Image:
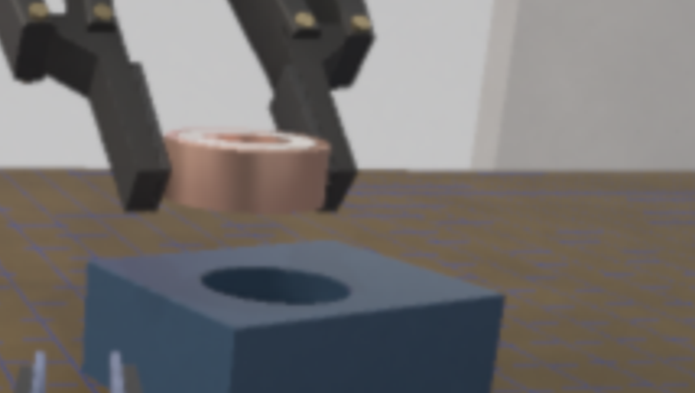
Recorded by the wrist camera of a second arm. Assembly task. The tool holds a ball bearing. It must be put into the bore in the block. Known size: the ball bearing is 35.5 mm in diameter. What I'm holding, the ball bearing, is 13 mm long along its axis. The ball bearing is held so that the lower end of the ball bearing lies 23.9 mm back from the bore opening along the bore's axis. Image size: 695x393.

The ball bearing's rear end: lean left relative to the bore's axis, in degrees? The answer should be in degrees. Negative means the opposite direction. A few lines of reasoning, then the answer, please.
Lower end at [241, 198]
10 mm back along its center line: [245, 152]
If it were straight, that would be at [245, 152]
The difference has a component of 0.0 px right
At about 4.64 px/mm, that's 0.0 / 4.64 = 0.0 mm
Its rear end leans asin(0.0 / 10) = 0° that way
Answer: 0
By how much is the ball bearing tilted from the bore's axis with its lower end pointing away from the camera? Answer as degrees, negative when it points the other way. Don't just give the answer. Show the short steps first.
If it were straight, the ball bearing would be seen about 80° from end-on
It's seen about 80° from end-on
Its rear end leans 80 - 80 = 0°
Answer: 0
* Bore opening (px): [275, 284]
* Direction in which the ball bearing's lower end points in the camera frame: [-0.04, 0.96, 0.28]
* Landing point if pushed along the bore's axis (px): [232, 302]
